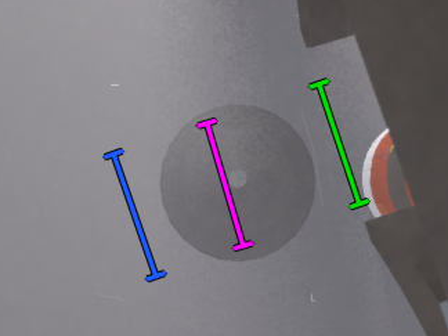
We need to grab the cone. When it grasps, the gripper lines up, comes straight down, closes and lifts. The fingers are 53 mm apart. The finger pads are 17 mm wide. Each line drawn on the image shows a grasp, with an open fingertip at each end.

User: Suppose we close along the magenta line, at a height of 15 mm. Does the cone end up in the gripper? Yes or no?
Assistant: No
